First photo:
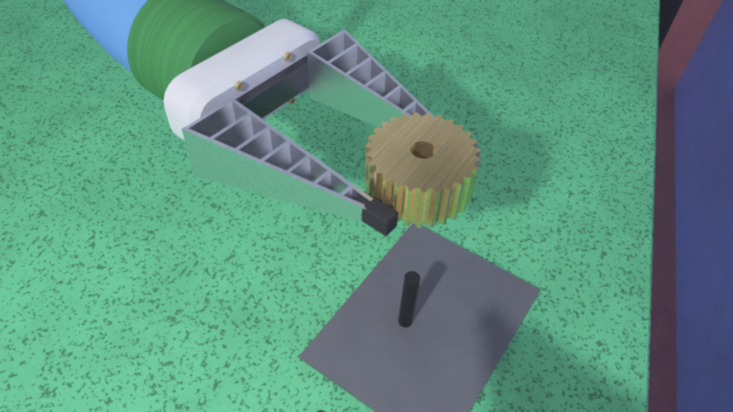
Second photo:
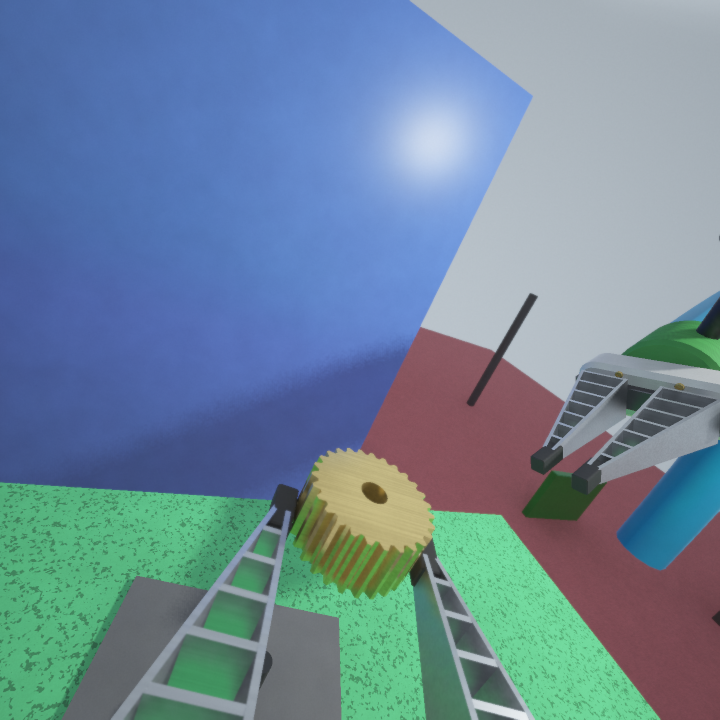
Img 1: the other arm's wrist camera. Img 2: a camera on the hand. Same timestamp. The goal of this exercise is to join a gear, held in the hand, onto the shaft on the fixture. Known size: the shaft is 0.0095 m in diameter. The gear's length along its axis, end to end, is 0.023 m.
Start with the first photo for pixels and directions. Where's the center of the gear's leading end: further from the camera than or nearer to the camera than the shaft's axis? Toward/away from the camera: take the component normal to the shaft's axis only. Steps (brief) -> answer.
The first photo: leading end at (418, 186), shaft at (412, 277)
The second photo: leading end at (349, 536), shaft at (262, 661)
Let g be the gap along the axis, d the offset away from the first photo's camera, and s the offset to the right in the first photo
s ≈ -4.2 mm
In the first photo it looks 42.0 mm out along the axis: 0.57 g + 0.82 d + 0.01 s = 42.0
In the second photo it looks 46.4 mm out along the axis: 0.52 g - 0.61 d + 0.6 s = 46.4
Solving: g = 85.0 mm, d = -7.8 mm
Answer: nearer

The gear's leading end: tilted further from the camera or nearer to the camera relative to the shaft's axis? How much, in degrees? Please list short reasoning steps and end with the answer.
If it were straight, the gear would be seen about 44° from end-on
It's seen about 43° from end-on
Its upper end leans 44 - 43 = 1° nearer to the camera, so its leading end points further from the camera
Answer: further, 1°

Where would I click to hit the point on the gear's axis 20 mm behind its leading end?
(422, 154)

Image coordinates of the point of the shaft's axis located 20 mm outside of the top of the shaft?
(415, 257)

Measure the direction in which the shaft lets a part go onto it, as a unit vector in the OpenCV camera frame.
[-0.03, 0.66, 0.75]

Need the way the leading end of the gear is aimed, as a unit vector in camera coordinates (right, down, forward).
[-0.01, 0.65, 0.76]

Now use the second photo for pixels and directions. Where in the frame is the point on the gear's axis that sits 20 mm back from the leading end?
(371, 498)

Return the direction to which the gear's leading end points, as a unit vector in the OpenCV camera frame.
[-0.40, 0.86, 0.33]

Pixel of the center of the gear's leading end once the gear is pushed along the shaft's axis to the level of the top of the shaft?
(281, 665)

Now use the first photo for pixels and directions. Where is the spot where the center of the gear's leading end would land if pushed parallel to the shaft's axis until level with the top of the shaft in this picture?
(403, 287)

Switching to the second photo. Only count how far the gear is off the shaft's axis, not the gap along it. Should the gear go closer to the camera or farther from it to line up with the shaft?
Closer

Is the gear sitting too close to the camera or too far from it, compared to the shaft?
Too far
